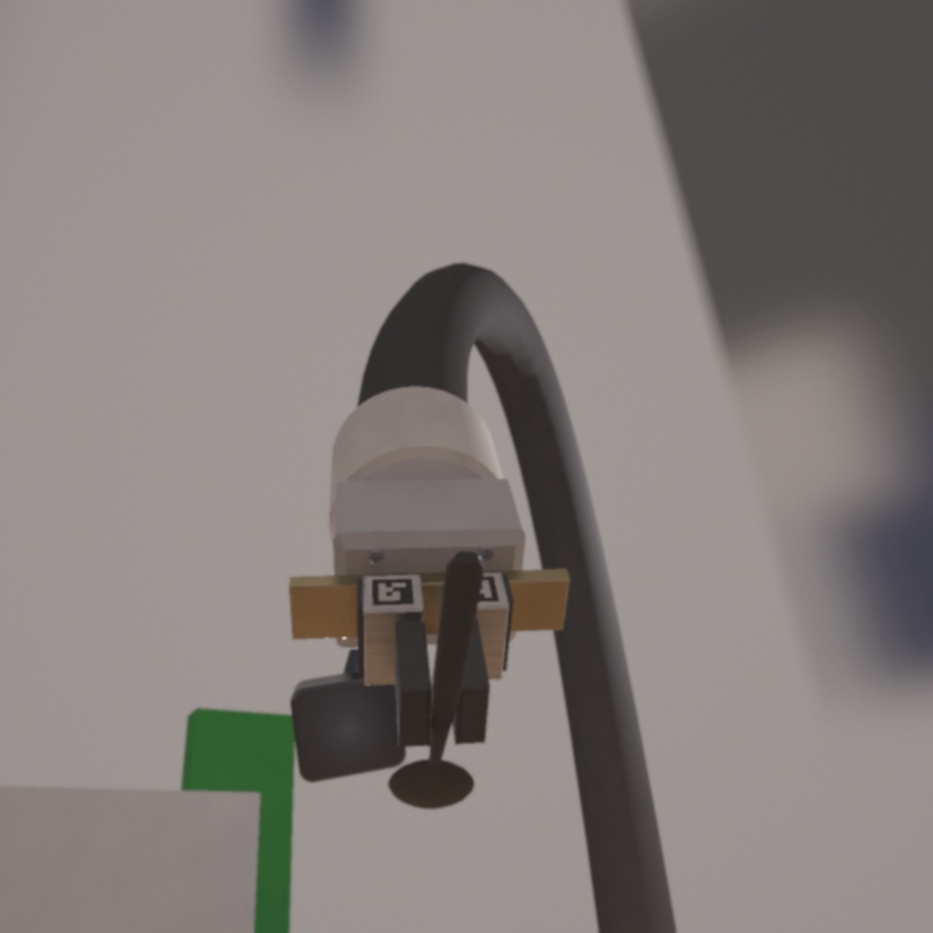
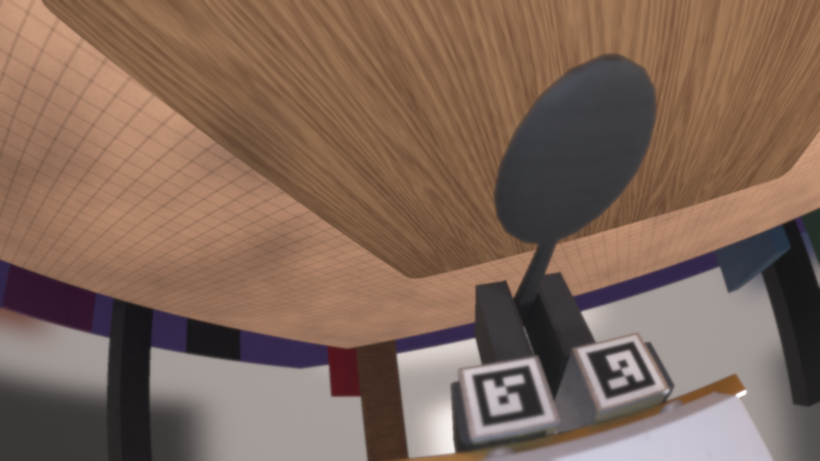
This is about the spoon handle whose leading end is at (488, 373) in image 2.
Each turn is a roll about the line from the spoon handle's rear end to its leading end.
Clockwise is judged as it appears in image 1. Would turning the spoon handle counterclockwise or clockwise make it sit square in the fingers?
Counterclockwise
